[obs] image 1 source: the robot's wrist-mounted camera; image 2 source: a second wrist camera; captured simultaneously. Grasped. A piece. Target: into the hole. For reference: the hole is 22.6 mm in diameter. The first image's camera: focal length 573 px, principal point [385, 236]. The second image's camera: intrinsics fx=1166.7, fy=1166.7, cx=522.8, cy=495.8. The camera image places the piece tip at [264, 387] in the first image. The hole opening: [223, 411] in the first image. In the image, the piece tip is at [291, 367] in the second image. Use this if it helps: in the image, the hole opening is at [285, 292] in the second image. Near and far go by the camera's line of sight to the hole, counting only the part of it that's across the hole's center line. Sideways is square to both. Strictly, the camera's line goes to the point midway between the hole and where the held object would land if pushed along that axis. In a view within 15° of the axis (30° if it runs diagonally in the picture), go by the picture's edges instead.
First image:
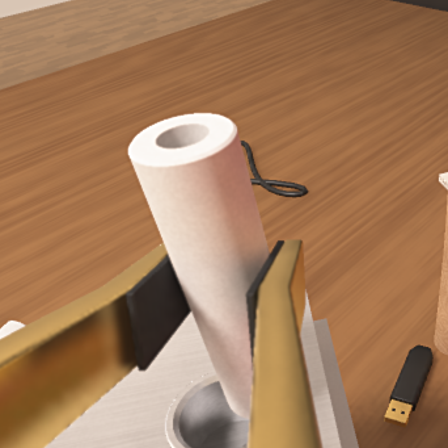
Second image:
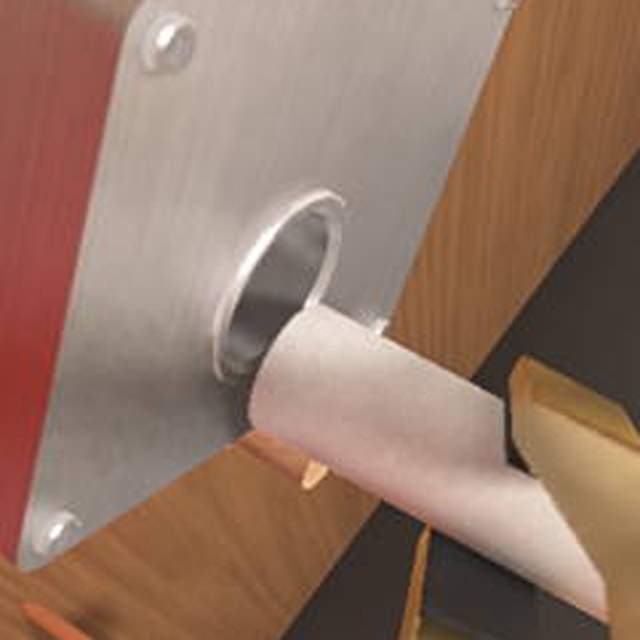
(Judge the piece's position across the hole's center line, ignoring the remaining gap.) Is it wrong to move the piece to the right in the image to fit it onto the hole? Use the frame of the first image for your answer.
Yes
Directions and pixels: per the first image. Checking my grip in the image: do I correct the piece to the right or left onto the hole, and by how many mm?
Left, 11.5 mm
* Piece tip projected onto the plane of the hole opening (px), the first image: [266, 394]
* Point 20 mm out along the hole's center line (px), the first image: [207, 359]
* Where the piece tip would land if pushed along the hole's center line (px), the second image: [272, 355]
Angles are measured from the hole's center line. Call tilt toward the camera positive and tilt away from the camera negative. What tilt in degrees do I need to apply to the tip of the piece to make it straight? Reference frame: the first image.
-2°
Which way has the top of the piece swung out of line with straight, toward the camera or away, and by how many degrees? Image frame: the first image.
Away from the camera, 2°
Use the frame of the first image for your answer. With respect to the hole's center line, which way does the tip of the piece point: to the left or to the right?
Right
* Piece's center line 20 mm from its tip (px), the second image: [413, 434]
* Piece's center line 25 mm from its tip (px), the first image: [242, 319]
